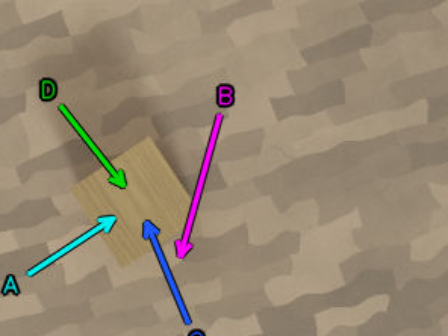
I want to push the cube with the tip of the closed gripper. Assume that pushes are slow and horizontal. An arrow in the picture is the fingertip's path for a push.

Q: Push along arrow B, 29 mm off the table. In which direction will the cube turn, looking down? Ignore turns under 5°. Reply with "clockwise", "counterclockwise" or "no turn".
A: clockwise
